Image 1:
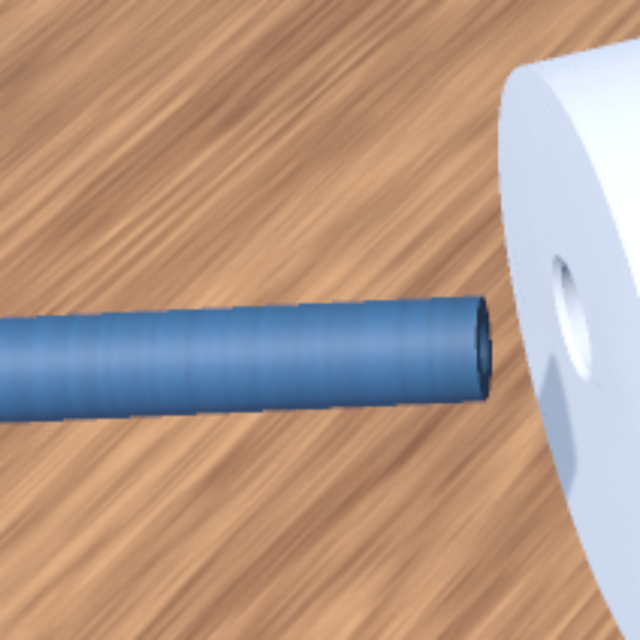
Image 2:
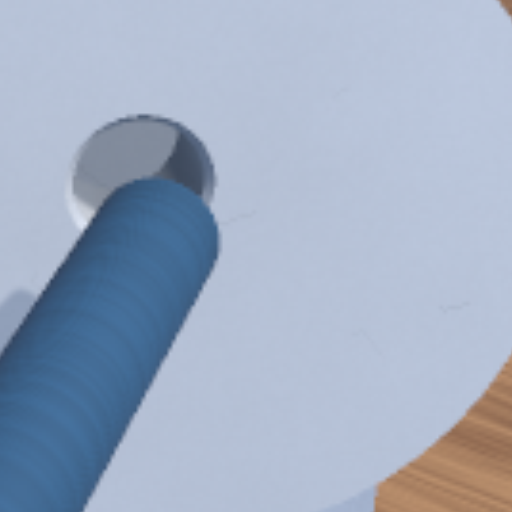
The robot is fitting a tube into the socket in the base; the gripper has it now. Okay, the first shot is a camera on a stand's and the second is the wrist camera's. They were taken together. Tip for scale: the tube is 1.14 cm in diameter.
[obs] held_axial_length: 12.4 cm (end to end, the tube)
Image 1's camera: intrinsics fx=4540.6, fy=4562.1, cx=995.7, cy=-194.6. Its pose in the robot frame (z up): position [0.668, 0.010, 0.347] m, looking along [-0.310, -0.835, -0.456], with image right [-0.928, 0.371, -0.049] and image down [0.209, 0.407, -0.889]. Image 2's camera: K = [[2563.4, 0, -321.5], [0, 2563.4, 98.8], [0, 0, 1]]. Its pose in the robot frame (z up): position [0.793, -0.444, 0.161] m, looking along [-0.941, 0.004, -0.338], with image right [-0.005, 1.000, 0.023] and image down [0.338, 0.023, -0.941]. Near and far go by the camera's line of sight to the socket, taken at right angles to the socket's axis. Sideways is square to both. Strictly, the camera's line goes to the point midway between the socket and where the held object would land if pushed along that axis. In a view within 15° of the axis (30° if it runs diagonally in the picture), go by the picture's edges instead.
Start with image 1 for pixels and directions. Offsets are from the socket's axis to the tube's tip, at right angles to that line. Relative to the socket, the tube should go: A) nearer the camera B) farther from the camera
A

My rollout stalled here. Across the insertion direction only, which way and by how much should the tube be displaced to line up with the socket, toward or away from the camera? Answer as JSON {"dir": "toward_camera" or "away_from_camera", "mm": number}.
{"dir": "toward_camera", "mm": 0.6}

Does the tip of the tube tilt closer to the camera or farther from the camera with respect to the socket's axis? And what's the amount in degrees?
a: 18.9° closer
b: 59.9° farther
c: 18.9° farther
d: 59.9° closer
a

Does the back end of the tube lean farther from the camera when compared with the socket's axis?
yes

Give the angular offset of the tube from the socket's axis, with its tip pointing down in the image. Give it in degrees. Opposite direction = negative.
11.6

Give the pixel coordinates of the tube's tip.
(484, 348)

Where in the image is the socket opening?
(571, 318)

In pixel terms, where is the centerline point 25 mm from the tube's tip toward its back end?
(256, 359)

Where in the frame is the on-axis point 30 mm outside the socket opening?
(304, 386)

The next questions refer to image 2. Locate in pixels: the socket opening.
(140, 185)

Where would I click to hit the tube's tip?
(156, 237)

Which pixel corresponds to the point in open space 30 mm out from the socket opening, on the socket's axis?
(199, 319)

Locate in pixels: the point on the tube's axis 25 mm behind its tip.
(90, 346)

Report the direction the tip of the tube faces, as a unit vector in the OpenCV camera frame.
[0.38, -0.31, 0.87]

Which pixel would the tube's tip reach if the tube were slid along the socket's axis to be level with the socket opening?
(138, 195)

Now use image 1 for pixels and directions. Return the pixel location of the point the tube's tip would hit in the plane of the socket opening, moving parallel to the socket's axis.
(572, 325)
